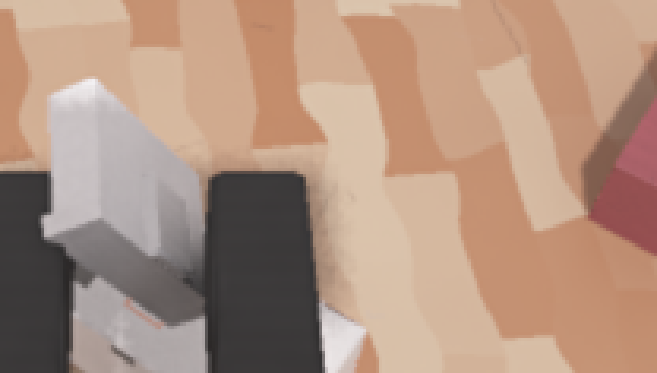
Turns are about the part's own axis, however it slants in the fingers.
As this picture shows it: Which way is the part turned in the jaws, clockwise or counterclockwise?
Counterclockwise
